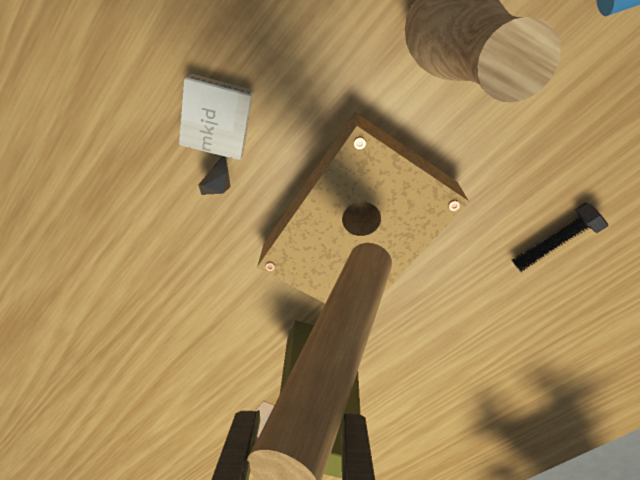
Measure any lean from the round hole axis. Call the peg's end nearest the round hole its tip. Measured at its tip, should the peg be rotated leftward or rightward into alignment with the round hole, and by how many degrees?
Leftward, 16°

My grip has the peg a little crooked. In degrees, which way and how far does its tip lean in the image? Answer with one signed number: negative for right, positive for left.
-16°

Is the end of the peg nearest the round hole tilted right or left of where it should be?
right

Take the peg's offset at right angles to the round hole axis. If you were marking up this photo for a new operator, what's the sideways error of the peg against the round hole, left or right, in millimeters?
Right, 2.0 mm

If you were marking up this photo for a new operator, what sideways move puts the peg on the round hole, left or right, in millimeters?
Left, 2.0 mm

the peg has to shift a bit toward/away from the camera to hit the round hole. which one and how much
toward, 5.7 mm

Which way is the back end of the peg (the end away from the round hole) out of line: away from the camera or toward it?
Toward it
